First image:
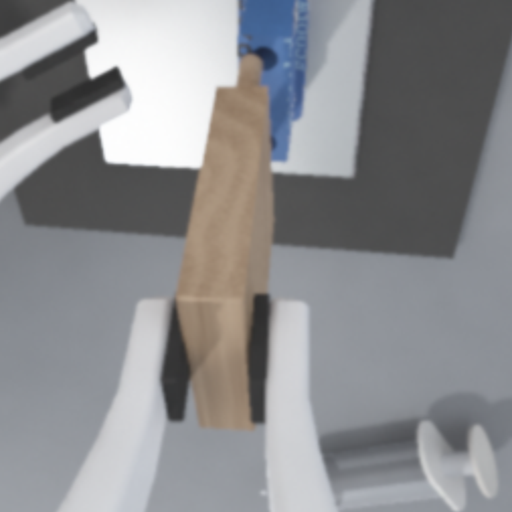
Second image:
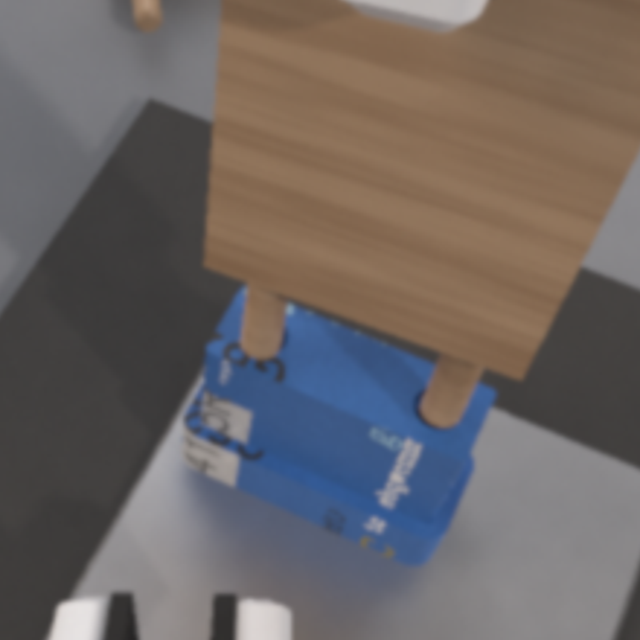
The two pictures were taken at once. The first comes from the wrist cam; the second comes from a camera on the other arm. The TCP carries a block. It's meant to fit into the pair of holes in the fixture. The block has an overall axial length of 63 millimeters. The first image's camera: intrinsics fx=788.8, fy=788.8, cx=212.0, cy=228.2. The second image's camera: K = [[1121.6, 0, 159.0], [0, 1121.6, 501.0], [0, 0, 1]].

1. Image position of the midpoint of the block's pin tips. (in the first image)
[253, 107]
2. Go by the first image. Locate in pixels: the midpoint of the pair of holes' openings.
[263, 102]
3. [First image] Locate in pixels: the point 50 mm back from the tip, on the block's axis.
[228, 300]
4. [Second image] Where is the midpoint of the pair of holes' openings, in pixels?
[350, 370]
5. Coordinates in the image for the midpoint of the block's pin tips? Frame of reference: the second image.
[348, 378]
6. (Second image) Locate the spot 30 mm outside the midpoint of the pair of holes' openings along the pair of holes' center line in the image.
[408, 186]
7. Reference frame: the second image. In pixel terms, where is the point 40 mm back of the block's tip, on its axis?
[428, 90]
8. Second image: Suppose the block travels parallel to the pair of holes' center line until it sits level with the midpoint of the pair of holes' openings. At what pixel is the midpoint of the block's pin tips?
[346, 384]
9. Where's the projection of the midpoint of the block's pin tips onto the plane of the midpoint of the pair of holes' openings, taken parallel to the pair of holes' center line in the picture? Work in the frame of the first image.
[254, 104]
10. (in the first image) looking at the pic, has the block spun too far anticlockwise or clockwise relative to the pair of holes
anticlockwise
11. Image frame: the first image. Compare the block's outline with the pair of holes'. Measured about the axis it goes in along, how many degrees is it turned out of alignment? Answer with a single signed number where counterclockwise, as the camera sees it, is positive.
+2 degrees
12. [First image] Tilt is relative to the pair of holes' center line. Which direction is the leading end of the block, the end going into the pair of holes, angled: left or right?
left
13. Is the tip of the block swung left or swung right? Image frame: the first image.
It's swung left.
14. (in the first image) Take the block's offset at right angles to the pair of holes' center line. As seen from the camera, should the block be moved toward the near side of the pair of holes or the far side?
near
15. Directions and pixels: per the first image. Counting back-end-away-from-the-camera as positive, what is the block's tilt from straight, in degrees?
-2 degrees
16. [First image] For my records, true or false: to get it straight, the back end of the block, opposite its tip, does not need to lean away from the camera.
False
